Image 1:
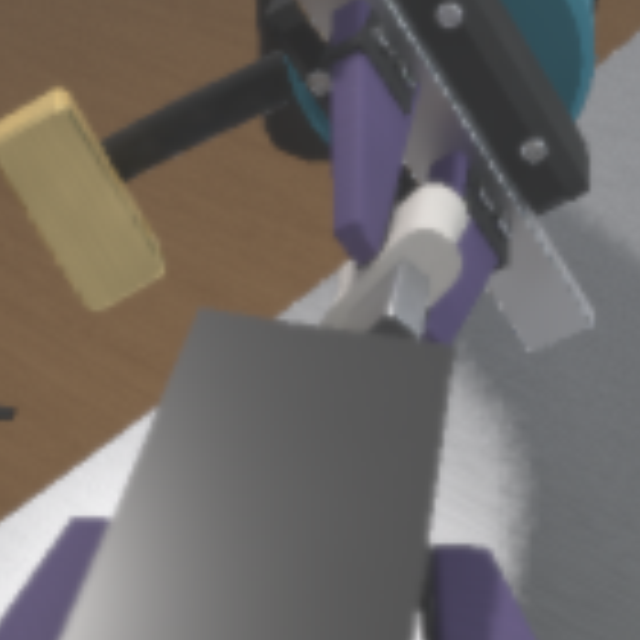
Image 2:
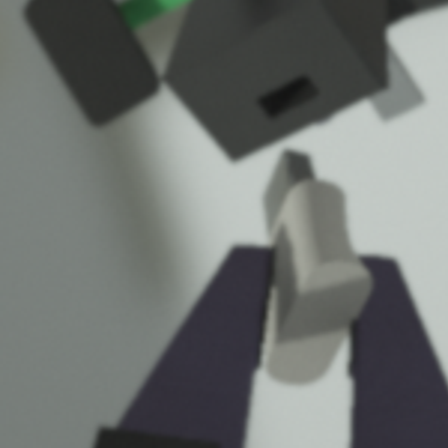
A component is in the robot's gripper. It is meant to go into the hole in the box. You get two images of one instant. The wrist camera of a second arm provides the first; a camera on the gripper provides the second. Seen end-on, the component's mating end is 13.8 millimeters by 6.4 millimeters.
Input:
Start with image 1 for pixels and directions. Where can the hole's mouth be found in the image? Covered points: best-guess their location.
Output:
[347, 481]

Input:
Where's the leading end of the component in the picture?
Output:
[374, 353]

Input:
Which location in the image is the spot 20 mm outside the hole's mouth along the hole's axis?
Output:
[368, 384]

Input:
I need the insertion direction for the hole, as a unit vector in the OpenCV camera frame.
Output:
[-0.16, 0.39, -0.91]

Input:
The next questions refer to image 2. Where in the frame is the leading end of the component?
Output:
[286, 176]

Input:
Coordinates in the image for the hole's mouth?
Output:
[288, 98]

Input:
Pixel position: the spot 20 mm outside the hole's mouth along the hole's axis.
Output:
[280, 151]

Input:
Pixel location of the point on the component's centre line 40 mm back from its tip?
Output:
[312, 304]

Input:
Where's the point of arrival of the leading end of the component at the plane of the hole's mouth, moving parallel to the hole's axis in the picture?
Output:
[296, 92]

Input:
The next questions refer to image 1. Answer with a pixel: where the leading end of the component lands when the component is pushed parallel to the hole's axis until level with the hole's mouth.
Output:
[344, 496]

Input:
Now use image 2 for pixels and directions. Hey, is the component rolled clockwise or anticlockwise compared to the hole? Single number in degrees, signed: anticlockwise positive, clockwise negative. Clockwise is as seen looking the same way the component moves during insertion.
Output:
+36

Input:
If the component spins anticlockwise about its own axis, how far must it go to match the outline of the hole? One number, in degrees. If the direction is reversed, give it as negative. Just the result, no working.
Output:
-36

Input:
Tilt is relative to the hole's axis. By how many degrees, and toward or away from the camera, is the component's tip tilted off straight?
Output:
8 degrees, away from the camera.

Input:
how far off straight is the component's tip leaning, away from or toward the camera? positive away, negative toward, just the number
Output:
+8°

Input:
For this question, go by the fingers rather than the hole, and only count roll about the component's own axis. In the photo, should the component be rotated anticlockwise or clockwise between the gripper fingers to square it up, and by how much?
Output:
It should be rotated 17° anticlockwise between the fingers.

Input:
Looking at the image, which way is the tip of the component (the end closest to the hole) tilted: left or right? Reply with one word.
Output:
left

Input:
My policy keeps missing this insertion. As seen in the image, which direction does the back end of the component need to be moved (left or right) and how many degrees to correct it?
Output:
Left, 10 degrees

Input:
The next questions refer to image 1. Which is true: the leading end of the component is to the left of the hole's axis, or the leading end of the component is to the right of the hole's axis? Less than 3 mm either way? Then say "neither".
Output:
neither
